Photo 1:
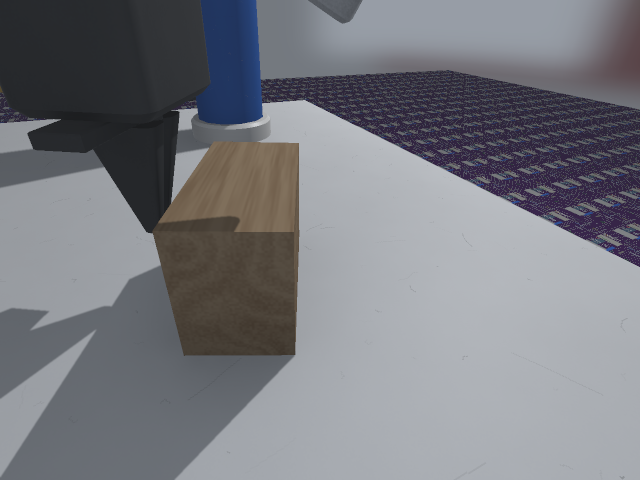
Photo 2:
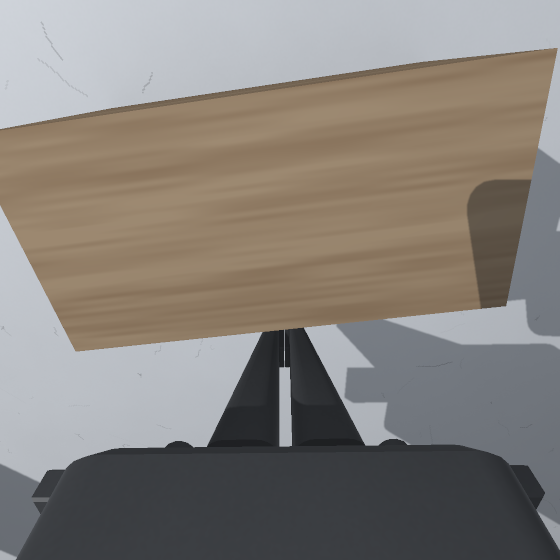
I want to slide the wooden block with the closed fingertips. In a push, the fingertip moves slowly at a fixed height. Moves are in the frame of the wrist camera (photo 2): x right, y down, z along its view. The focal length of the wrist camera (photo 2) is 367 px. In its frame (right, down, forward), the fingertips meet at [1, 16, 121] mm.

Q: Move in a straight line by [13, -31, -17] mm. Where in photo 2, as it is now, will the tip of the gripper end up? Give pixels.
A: [332, 225]

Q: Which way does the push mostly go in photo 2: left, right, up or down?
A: up

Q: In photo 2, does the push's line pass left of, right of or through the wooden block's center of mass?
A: Right of it

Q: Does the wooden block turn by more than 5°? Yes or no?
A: Yes

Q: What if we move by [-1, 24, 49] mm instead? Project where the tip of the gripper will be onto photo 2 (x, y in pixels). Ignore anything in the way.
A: [281, 366]

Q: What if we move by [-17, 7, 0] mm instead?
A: [233, 349]

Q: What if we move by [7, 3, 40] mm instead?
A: [299, 323]

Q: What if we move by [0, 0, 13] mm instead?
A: [283, 322]

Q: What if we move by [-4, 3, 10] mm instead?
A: [273, 331]

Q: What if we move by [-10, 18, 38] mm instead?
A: [260, 358]
